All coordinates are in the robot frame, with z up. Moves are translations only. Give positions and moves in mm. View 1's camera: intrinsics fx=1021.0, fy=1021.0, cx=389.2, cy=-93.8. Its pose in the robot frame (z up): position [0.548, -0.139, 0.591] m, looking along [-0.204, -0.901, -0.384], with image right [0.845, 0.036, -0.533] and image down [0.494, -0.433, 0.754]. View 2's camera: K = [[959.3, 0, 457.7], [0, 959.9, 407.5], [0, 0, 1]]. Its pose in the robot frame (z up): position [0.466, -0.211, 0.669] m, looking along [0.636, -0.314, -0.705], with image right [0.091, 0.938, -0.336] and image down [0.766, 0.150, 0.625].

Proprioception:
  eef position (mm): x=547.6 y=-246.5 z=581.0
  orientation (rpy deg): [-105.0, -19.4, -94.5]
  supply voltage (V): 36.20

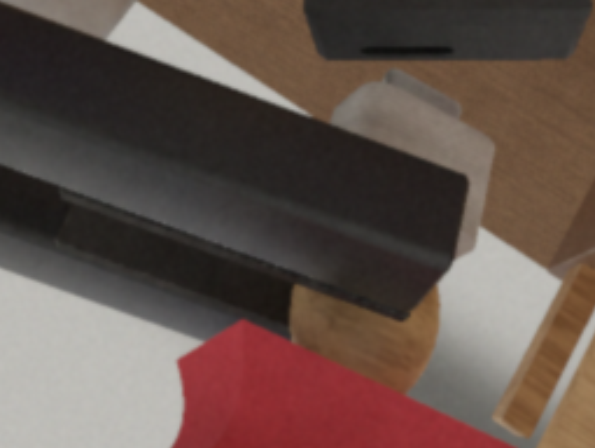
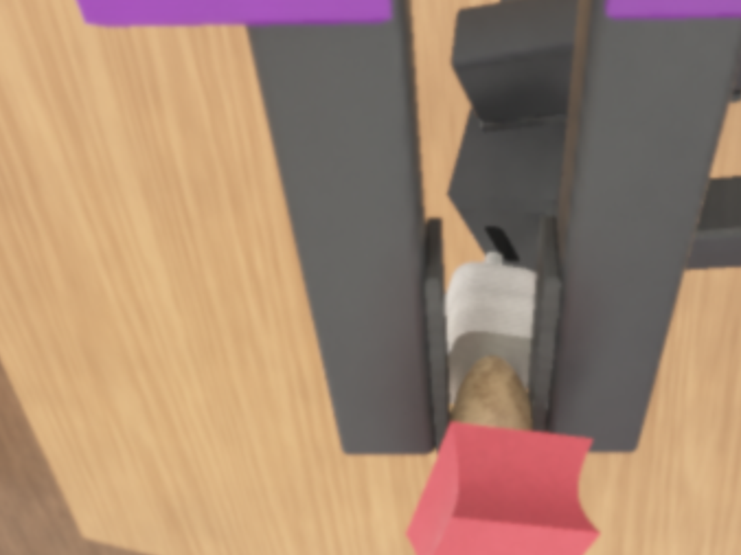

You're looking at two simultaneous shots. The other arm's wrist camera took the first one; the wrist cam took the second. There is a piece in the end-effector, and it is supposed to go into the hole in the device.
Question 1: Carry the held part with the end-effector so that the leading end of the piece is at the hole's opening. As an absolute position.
x=543.8 y=-244.5 z=578.8
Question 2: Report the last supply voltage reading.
36.20 V
